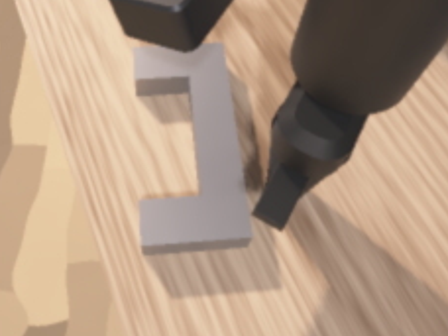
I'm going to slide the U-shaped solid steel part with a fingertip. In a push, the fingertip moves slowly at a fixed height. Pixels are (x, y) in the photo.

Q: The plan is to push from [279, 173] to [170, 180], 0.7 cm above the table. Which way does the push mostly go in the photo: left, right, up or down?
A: left

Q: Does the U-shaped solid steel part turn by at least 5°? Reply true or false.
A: true
